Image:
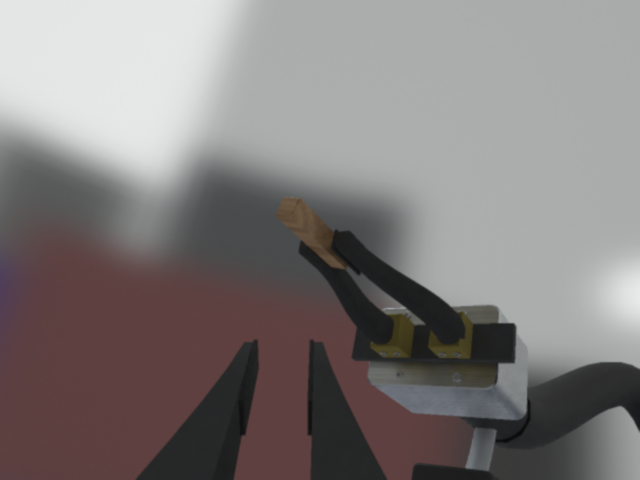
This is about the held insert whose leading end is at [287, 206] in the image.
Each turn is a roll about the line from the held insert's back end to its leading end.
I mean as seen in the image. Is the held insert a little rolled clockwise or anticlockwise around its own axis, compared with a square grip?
Clockwise
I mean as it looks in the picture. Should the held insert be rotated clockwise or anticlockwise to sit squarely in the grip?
Anticlockwise
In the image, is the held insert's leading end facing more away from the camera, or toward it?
Toward
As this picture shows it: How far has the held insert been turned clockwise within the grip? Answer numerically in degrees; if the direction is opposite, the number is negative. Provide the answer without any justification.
14
